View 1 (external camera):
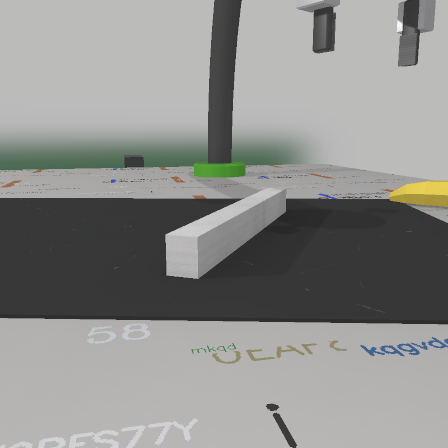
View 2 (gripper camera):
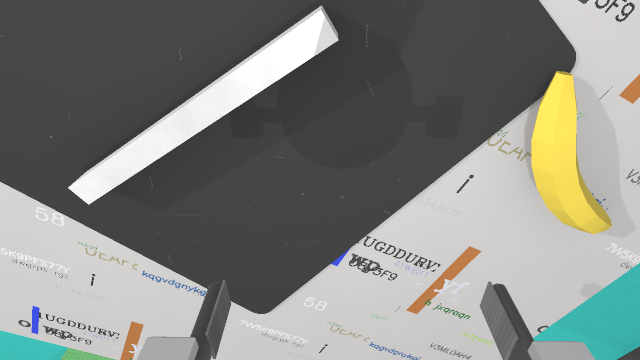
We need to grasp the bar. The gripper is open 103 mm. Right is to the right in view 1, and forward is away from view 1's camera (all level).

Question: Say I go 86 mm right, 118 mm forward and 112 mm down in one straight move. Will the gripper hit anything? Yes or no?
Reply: No
